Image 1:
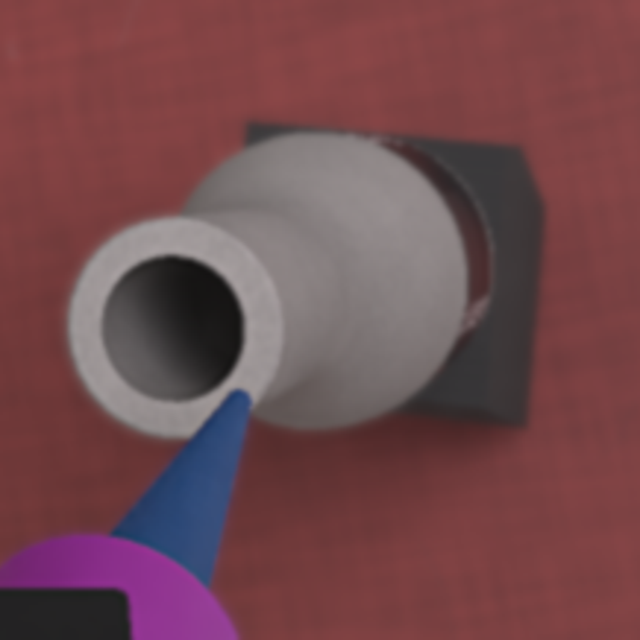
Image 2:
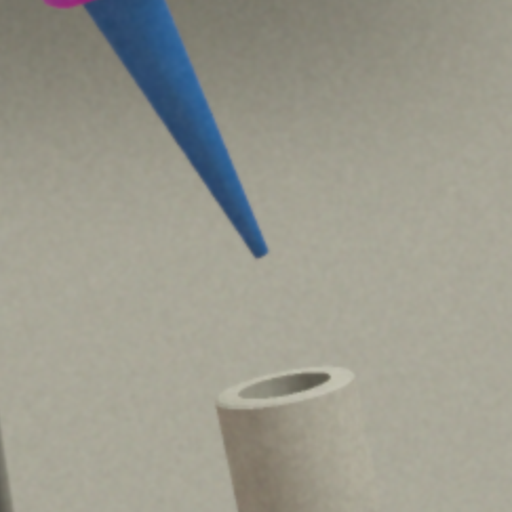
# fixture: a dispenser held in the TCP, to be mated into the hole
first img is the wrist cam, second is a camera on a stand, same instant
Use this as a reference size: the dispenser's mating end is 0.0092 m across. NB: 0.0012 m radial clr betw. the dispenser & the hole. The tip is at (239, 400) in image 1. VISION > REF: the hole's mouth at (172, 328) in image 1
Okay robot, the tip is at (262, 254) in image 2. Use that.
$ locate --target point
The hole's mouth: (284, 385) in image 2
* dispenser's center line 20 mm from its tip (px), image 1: (176, 526)
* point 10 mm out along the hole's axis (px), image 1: (145, 337)
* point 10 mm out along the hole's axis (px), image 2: (268, 307)
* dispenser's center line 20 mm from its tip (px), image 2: (183, 108)
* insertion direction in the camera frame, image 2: [0.16, 0.96, 0.23]
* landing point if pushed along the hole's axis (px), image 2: (292, 400)
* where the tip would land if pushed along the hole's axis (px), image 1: (280, 377)
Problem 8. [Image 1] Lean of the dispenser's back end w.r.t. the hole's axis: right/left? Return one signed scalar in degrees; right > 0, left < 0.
-2
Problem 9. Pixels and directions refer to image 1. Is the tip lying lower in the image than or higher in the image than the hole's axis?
lower
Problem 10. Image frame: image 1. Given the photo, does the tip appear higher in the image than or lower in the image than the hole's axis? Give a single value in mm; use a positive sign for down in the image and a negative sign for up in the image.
3.6
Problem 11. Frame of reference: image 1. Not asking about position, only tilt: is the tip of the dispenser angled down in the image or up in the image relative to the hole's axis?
up
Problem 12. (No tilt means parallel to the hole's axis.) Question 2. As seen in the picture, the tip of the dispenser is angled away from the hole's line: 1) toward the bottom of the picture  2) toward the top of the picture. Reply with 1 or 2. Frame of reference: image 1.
2
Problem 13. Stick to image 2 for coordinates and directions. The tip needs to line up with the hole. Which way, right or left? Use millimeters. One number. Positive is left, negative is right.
0.5
